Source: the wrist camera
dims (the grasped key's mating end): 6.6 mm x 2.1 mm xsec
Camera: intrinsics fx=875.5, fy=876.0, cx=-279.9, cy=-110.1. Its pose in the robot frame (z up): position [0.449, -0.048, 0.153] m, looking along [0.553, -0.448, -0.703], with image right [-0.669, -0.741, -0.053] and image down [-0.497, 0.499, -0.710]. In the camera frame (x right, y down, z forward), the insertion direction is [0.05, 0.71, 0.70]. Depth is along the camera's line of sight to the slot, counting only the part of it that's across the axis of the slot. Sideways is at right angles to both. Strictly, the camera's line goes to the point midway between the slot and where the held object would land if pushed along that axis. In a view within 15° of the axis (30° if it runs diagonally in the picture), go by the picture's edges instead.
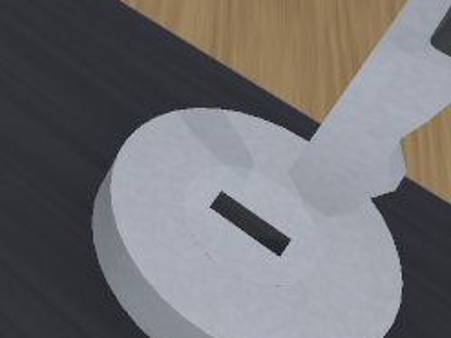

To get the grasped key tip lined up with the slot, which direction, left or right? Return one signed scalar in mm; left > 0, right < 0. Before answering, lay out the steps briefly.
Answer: Leading end at (321, 201), slot at (249, 223)
Gap along the axis ≈ 9.2 mm
Pushed straight in, it lands at (281, 243)
Its miss has a component of 37.7 px right
Scale that way ≈ 12.24 px/mm
Offset = 37.7 / 12.24 = 3.1 mm
Answer: 3.1
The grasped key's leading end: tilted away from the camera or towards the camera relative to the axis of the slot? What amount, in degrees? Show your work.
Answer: If it were straight, the grasped key would be seen about 38° from end-on
It's seen about 30° from end-on
Its upper end leans 38 - 30 = 8° towards the camera, so its leading end points away from the camera
Answer: 8° away
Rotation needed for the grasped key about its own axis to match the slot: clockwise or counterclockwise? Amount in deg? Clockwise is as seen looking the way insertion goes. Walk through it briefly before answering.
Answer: Across its leading end, its midline runs from (309, 194) to (332, 208)
Matched to the slot, that would run from (309, 194) to (332, 208)
So it's rolled about 0°
Answer: 0°
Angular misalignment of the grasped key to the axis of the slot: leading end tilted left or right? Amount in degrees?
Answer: 2° right
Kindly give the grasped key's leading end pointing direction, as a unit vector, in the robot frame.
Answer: [-0.04, -0.15, -0.99]
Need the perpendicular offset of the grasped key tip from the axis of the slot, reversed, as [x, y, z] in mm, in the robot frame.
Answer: [3.1, 0.2, 0.0]
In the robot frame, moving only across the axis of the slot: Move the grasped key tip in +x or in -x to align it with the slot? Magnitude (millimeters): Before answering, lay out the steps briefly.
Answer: Move right ≈ -3.1 mm, along [-1.00, 0.08, 0.00]
Move away from the camera ≈ -0.5 mm, along [-0.08, -1.00, 0.00]
x: -3.1 × -1.0 + -0.5 × -0.08 = 3.1 mm
Answer: 3.1 mm +x
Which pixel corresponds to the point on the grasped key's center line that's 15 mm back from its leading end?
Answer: (380, 129)
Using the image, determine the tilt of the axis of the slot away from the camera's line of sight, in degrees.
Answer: 35
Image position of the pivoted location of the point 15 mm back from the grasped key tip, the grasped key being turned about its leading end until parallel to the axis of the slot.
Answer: (400, 115)
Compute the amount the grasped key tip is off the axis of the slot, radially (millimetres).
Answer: 3.1
